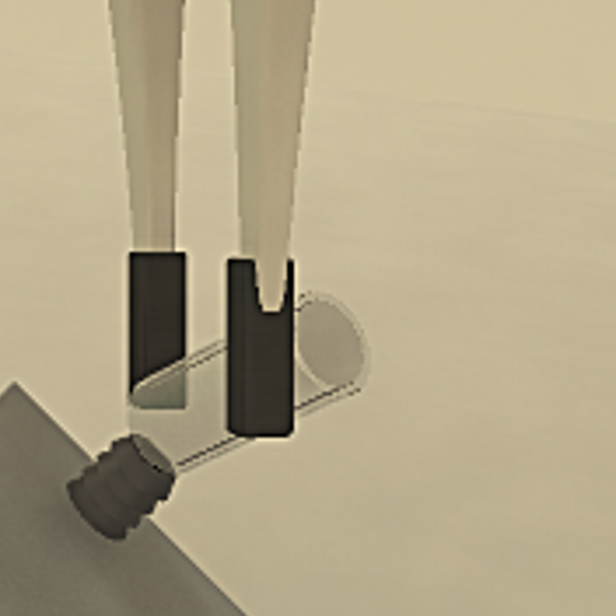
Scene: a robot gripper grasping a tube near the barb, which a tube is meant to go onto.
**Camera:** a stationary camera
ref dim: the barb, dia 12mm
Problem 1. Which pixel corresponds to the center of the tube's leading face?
[165, 426]

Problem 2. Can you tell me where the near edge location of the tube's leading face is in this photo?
[135, 447]

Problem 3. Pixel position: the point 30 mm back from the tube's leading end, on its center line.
[305, 355]

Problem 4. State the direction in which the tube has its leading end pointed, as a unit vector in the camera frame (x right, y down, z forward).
[-0.59, 0.31, 0.75]

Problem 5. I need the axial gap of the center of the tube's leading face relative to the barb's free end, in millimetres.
4.9 mm

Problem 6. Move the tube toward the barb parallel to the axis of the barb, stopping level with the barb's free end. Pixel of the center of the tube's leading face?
[142, 447]

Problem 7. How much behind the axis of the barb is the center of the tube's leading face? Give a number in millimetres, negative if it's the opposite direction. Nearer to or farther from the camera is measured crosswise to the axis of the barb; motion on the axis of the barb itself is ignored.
-0.4

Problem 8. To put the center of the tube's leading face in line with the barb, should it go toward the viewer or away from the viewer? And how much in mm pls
Away, 0.4 mm

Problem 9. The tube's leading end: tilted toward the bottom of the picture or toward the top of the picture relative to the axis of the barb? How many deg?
Up, 11.3°

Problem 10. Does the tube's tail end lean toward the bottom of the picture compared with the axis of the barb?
Yes

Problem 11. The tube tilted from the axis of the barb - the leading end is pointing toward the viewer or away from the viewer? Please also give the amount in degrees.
Away, 28.1°

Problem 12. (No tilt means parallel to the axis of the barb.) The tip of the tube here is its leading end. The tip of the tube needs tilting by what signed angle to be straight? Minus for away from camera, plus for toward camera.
+28.1°
